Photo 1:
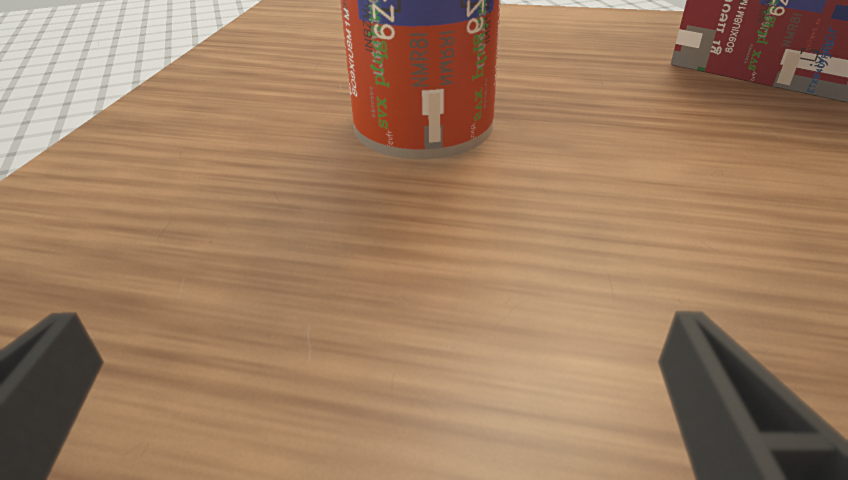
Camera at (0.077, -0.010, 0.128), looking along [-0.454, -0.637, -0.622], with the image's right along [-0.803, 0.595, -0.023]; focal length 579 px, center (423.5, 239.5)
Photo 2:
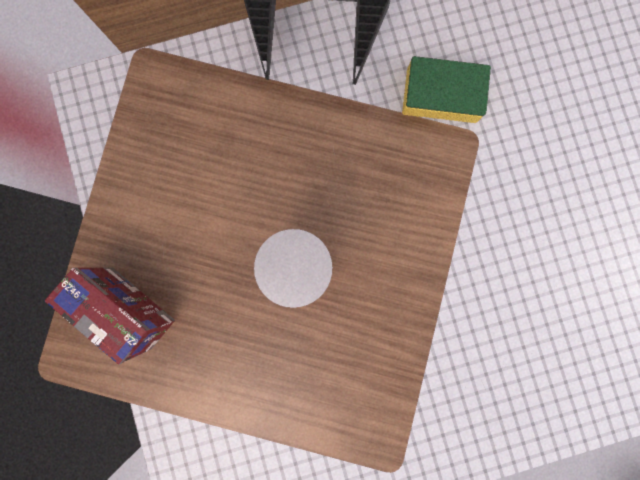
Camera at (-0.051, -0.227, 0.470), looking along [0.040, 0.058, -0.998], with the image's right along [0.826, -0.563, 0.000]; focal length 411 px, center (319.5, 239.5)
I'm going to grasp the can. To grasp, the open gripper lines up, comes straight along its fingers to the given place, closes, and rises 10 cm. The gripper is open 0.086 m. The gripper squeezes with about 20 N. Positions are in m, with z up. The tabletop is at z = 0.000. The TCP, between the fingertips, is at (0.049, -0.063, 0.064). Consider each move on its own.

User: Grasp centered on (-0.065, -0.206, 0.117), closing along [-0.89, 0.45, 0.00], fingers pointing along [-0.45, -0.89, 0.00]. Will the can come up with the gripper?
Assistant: Yes.

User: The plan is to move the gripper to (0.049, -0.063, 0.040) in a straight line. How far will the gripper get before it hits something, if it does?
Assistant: All the way

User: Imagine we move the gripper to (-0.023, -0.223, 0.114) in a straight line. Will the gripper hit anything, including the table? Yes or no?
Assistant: Yes

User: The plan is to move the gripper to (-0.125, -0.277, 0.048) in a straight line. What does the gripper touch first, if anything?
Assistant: The can
